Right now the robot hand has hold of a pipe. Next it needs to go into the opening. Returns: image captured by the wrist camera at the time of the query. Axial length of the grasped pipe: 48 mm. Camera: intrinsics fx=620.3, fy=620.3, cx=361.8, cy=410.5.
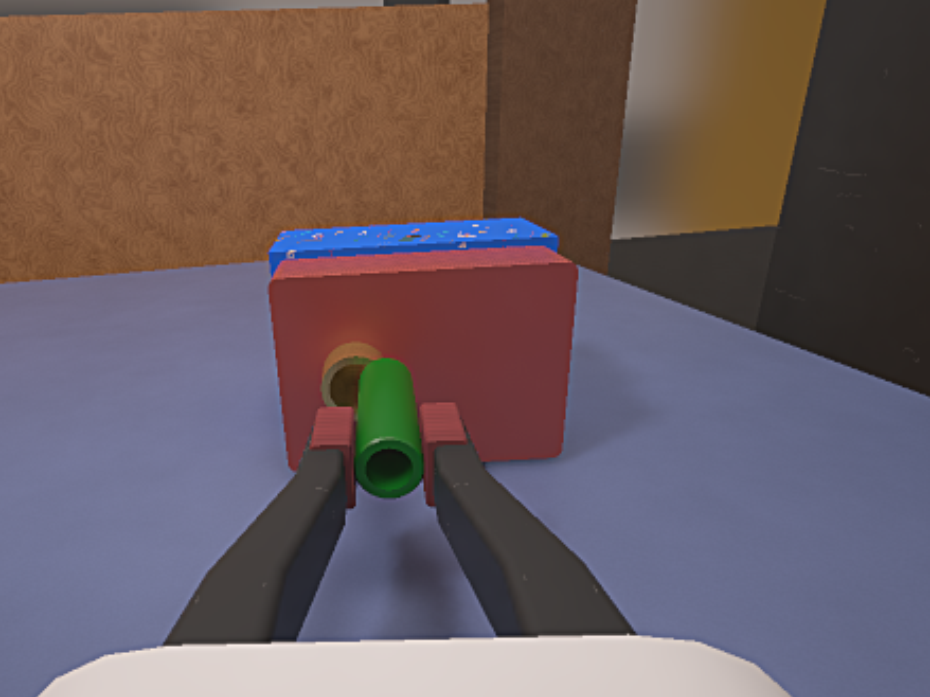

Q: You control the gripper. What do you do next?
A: Tilt the pipe's rear end 2° right, pivoting on its tip. Shift the pipe 8 mm left and 2 mm away from the camera. Then slide it straight in.
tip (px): (385, 383)
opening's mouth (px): (356, 389)
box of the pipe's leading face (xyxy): [359, 358, 412, 407]
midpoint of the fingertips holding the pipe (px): (387, 436)
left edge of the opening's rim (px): (329, 391)
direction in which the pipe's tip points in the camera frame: [0.02, -0.41, 0.91]
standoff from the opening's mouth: 1 mm
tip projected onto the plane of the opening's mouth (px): (385, 381)
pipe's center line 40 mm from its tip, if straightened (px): (396, 451)
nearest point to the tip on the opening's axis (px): (356, 391)
